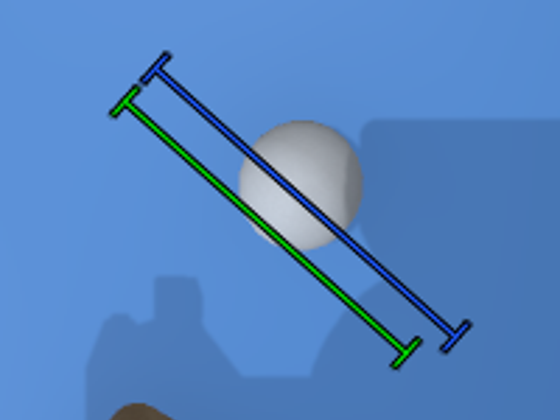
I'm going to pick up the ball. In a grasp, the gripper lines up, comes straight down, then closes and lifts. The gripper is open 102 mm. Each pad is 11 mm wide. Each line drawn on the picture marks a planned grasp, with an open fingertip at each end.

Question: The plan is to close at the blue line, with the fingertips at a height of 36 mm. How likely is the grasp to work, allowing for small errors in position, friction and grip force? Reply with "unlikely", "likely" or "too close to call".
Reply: unlikely
